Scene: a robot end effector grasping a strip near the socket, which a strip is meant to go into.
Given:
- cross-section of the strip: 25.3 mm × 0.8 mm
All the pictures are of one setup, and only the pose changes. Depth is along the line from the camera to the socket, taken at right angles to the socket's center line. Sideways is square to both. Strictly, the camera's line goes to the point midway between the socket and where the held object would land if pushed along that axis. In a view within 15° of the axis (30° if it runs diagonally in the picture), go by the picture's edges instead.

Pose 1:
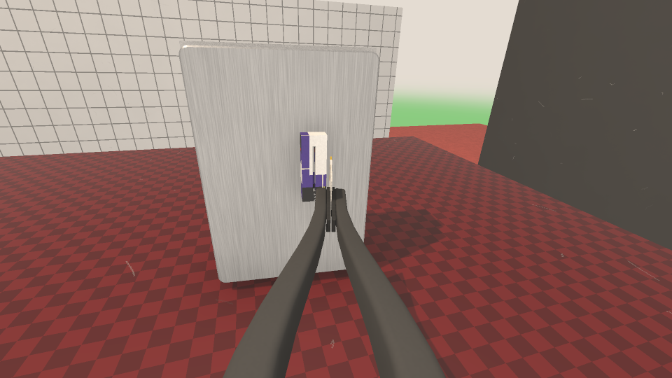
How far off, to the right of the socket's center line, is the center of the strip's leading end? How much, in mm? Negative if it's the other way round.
6
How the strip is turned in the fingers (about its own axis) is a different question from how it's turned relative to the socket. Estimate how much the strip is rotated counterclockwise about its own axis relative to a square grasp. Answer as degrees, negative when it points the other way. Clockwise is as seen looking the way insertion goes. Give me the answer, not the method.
0
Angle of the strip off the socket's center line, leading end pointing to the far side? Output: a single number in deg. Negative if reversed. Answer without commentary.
0
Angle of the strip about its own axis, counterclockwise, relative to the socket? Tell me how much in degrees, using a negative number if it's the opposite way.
0
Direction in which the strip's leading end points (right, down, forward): [-0.01, -0.46, 0.89]
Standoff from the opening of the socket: 15 mm

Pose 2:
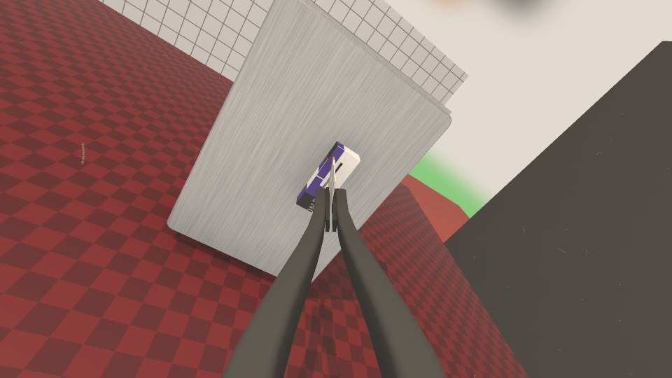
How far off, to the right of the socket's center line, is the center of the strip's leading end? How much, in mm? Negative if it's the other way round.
1
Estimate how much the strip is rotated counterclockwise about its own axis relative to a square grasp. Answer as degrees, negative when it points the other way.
-7
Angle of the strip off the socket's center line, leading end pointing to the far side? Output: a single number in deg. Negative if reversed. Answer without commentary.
0
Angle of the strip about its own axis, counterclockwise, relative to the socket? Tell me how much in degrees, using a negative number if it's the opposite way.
25
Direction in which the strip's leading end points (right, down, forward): [-0.01, -0.46, 0.89]
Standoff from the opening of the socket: 0 mm
